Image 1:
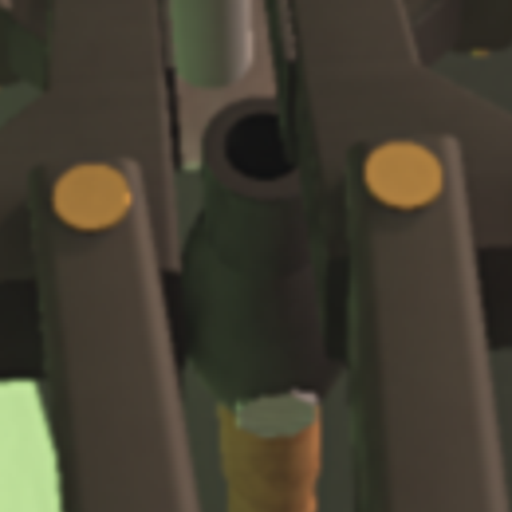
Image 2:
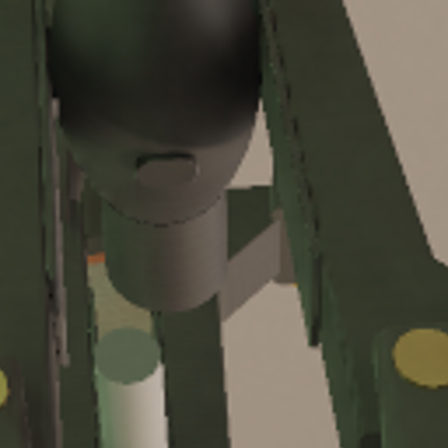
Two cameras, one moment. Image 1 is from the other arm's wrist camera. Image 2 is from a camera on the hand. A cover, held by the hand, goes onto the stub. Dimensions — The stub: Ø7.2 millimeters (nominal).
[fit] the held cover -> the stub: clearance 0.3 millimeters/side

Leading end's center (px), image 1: (263, 146)
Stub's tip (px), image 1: (211, 55)
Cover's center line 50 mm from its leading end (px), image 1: (269, 413)
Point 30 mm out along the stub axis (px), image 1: (220, 246)
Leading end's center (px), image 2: (166, 264)
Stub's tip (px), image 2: (127, 355)
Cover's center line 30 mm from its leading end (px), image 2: (153, 43)
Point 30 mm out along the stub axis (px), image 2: (110, 161)
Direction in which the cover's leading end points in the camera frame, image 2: [0.10, 0.80, 0.59]
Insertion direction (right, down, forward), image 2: [0.10, 0.80, 0.59]
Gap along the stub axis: 17 mm
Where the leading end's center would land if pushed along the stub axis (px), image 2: (173, 367)
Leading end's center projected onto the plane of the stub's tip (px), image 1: (261, 34)

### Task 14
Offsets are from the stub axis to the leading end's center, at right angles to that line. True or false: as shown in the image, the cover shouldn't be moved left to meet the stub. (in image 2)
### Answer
False

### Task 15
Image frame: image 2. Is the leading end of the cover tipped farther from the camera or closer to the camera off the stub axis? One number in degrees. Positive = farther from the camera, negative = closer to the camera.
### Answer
0

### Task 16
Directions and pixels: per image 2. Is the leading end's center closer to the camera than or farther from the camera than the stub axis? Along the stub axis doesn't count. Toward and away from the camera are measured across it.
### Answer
Closer

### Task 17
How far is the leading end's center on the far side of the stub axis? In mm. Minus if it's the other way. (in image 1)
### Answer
2

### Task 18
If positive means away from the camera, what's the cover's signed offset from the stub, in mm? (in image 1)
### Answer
+2 mm
